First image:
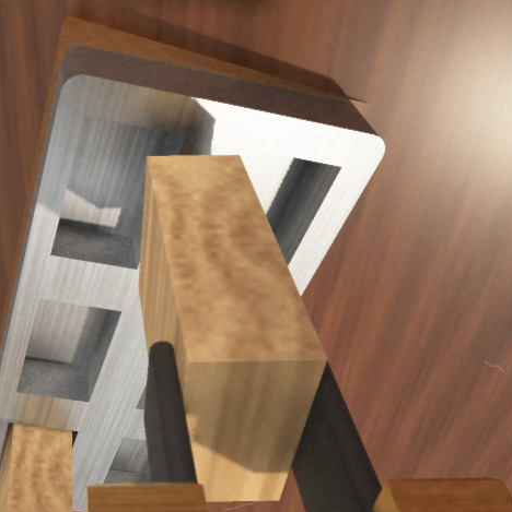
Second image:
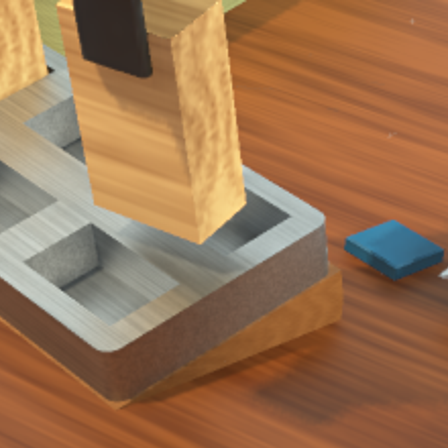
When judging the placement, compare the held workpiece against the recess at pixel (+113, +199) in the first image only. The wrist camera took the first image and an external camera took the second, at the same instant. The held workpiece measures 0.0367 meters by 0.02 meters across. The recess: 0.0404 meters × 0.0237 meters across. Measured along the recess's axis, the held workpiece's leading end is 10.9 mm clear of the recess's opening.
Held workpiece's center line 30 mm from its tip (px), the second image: [154, 108]
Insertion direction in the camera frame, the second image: [0.15, 0.67, 0.73]

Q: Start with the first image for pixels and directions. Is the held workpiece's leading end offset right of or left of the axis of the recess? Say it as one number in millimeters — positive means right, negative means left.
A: 16
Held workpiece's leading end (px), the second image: [169, 204]

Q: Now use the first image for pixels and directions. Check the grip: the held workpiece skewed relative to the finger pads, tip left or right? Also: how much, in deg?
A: 0 deg
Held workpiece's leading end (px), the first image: [185, 225]
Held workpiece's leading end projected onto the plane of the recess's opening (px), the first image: [178, 199]
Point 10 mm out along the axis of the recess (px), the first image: [115, 222]
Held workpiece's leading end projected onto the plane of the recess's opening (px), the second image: [174, 237]
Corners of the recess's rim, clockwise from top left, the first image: [85, 115], [185, 135], [137, 269], [50, 255]

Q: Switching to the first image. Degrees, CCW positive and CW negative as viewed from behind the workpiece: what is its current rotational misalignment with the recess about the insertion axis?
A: 13°

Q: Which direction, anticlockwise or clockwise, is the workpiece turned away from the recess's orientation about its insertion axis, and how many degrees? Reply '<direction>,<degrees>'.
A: anticlockwise,13
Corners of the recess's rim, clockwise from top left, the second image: [134, 197], [199, 159], [292, 216], [225, 256]

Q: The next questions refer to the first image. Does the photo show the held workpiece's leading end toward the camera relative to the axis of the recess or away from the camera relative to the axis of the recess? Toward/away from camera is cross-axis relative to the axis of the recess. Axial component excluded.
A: Away

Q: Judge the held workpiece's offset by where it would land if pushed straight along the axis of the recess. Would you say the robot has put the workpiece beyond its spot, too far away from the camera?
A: Yes
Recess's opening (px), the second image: [212, 206]
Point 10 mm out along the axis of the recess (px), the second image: [207, 176]
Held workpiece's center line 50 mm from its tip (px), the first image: [226, 390]

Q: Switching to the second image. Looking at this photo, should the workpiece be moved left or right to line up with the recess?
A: It should be moved right.

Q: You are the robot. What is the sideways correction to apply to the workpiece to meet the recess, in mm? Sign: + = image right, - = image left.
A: +11 mm

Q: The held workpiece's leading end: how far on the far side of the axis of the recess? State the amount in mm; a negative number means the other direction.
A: -11

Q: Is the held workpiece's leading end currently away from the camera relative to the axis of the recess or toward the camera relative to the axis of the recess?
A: Toward
